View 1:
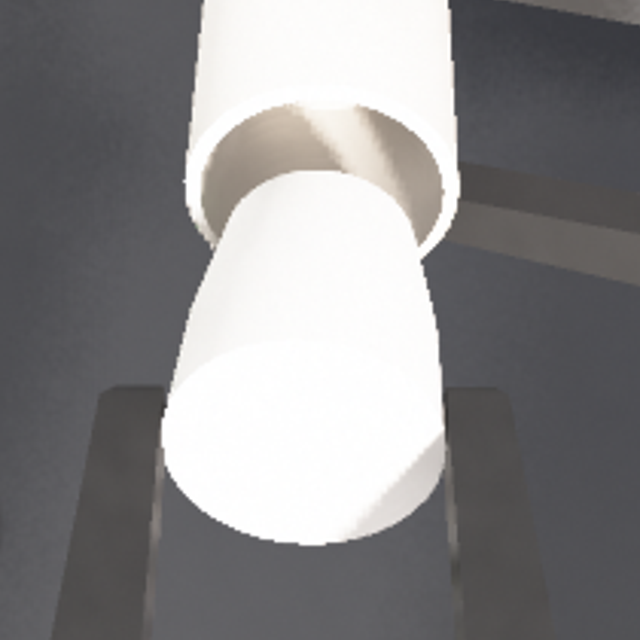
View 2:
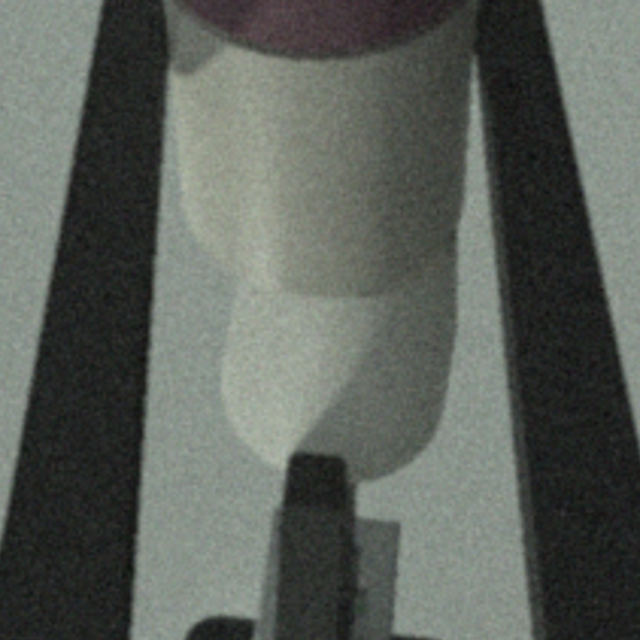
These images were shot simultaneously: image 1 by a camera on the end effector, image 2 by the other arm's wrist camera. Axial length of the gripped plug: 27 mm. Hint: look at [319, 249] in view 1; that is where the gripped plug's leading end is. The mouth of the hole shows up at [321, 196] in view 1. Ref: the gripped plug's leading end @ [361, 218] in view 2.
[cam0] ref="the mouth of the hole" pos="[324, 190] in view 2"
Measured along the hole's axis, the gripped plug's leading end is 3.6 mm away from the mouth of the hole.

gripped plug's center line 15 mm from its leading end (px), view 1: [311, 351]
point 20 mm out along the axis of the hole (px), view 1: [317, 349]
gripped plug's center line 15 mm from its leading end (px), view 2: [345, 313]
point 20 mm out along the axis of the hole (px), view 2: [326, 326]
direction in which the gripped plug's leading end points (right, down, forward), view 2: [0.09, -0.73, -0.68]
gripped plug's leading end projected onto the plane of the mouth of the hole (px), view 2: [362, 192]
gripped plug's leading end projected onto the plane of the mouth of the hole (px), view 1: [320, 223]

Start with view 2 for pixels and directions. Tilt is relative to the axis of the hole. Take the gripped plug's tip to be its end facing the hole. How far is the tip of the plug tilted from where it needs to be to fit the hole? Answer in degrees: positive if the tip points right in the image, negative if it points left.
+6°

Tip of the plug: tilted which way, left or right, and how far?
6° to the right

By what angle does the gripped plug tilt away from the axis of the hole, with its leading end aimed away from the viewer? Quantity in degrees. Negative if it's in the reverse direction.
-3

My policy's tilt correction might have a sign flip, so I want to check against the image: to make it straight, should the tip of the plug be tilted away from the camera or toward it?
The tip should be tilted away from the camera.

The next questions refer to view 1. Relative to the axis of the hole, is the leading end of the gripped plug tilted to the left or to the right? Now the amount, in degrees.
2 deg right

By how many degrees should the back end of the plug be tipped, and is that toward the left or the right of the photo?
2°, toward the right.
